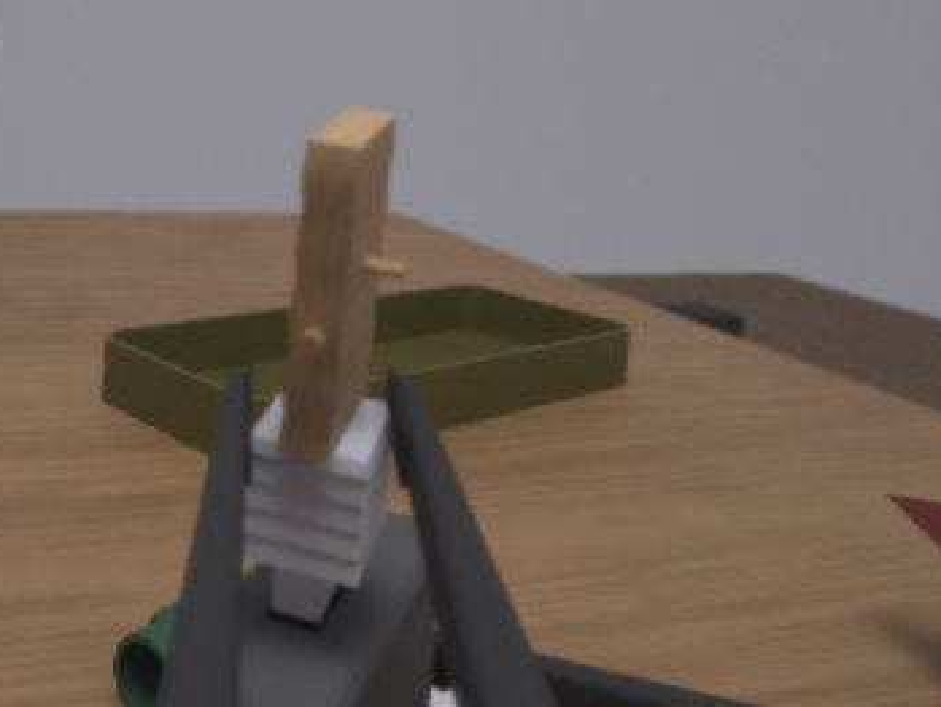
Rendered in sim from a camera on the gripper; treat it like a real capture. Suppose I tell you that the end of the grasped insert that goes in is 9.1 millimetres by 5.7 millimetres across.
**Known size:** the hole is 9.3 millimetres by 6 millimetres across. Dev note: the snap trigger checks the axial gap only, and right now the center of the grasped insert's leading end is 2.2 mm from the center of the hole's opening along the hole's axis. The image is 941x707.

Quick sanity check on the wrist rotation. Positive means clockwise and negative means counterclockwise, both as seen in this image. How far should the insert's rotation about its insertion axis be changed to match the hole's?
6°
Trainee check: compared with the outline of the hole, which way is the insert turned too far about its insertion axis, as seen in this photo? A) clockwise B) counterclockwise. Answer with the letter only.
B
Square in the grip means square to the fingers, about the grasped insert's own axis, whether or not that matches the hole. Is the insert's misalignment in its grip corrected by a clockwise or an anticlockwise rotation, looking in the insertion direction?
Anticlockwise
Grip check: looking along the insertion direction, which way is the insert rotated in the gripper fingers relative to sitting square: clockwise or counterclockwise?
Clockwise
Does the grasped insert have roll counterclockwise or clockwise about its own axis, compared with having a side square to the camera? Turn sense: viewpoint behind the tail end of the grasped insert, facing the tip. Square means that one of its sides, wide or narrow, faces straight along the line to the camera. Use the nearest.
Clockwise
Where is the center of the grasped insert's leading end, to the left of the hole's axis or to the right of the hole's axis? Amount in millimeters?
0.0 mm
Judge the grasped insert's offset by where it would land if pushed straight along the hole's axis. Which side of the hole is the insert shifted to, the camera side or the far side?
The camera side, 2.3 mm.
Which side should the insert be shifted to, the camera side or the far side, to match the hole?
The far side, 2.3 mm.
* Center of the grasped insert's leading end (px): [306, 595]
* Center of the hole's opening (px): [306, 600]
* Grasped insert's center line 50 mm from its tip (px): [349, 175]
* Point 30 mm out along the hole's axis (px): [317, 359]
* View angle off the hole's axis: 56°
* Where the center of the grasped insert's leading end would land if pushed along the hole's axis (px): [305, 612]
